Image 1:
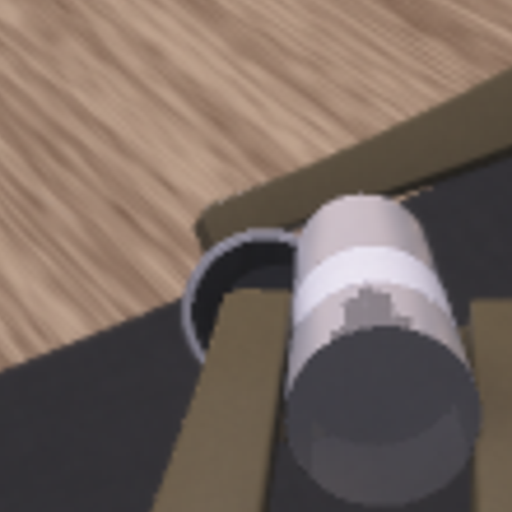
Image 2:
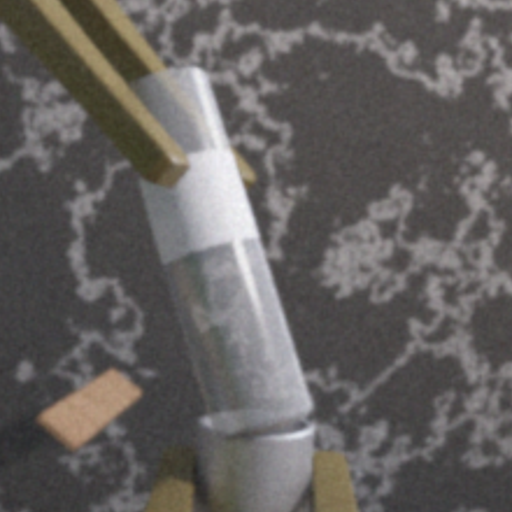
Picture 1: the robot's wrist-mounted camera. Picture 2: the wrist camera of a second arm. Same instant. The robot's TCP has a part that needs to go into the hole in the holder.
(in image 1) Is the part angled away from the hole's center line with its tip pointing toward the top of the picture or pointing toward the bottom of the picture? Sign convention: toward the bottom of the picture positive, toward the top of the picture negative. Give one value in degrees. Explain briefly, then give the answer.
Tip at (362,256)
50 mm back along its center line: (378,382)
If it were straight, that would be at (357,186)
The difference has a component of 193.2 px toward the bottom of the picture
At about 11.07 px/mm, that's 193.2 / 11.07 = 17.5 mm
Its back end leans asin(17.5 / 50) = 20° that way, so its tip points toward the top of the picture
Answer: -20
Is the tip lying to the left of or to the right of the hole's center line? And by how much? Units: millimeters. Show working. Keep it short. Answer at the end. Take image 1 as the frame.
Tip at (362,256), hole at (265,312)
Gap along the axis ≈ 2.7 mm
Pushed straight in, it lands at (362,259)
Its miss has a component of 96.6 px to the right
Scale that way ≈ 8.1 px/mm
Offset = 96.6 / 8.1 = 11.9 mm
Answer: 11.9 mm right
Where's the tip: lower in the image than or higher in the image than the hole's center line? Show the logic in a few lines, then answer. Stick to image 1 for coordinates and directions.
Tip at (362,256), hole at (265,312)
Gap along the axis ≈ 2.7 mm
Pushed straight in, it lands at (362,259)
Its miss has a component of 52.8 px toward the top of the picture
Scale that way ≈ 7.92 px/mm
Offset = 52.8 / 7.92 = 6.7 mm
Answer: Higher
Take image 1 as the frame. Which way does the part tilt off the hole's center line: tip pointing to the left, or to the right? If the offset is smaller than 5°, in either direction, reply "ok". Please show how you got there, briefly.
Tip at (362,256)
50 mm back along its center line: (378,382)
If it were straight, that would be at (357,186)
The difference has a component of 20.0 px to the right
At about 11.33 px/mm, that's 20.0 / 11.33 = 1.8 mm
Its back end leans asin(1.8 / 50) = 2° that way, so its tip points to the left
Answer: ok
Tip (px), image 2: (265,426)
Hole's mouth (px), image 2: (256,422)
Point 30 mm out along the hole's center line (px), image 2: (262,258)
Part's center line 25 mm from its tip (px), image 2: (219,280)
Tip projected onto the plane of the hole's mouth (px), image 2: (264,442)
